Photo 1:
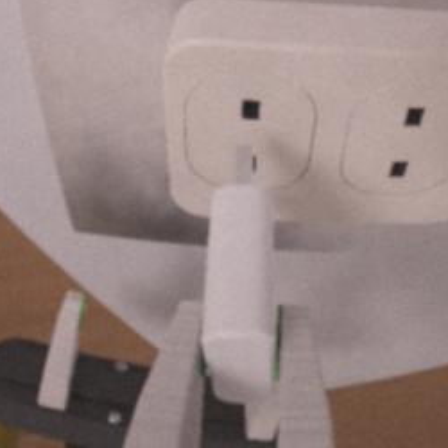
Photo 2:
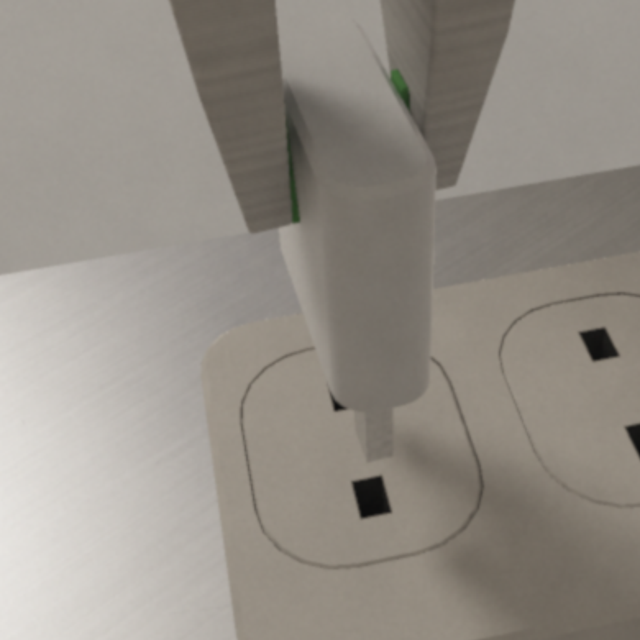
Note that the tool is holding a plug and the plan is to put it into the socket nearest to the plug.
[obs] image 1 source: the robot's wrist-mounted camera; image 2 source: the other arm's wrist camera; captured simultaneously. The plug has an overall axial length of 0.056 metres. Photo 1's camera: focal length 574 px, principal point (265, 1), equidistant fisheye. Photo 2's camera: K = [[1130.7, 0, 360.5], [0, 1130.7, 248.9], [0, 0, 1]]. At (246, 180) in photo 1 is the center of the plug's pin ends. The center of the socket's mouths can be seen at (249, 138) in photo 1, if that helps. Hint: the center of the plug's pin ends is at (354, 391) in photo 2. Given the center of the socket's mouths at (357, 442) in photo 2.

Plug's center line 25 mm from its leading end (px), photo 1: (244, 257)
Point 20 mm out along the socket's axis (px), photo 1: (245, 191)
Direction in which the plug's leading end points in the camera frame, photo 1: [-0.01, -0.51, 0.86]
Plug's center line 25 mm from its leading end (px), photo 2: (349, 274)
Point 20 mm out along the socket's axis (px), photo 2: (350, 361)
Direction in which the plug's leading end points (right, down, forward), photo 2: [0.02, 0.74, 0.67]
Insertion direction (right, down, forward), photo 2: [0.05, 0.74, 0.67]
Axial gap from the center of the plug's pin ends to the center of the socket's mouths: 15 mm
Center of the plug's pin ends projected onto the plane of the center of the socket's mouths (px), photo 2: (358, 450)
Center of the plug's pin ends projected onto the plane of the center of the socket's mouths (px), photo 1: (248, 142)
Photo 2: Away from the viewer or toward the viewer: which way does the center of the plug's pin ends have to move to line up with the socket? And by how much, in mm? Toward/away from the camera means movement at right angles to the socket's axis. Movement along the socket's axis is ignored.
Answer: 2 mm away
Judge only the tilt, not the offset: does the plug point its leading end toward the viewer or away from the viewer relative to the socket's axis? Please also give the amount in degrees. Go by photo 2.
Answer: 0°
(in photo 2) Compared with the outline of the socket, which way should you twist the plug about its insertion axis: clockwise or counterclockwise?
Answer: Twist it clockwise.
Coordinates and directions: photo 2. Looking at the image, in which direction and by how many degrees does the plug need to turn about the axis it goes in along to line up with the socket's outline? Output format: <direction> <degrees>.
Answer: clockwise 4
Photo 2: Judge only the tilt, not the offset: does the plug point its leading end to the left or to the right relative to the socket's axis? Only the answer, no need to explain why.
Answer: Left
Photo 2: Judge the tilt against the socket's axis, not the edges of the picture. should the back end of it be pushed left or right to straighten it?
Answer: left
